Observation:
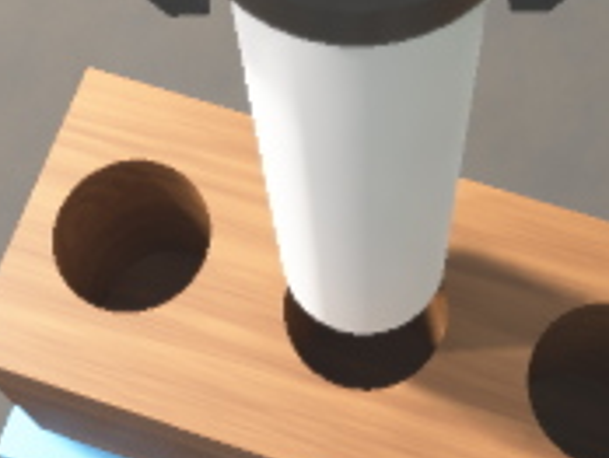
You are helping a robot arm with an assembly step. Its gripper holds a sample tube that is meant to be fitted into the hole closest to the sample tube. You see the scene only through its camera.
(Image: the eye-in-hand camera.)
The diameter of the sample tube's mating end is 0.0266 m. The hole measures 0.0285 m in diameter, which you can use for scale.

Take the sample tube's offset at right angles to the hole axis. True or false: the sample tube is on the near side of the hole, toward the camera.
False
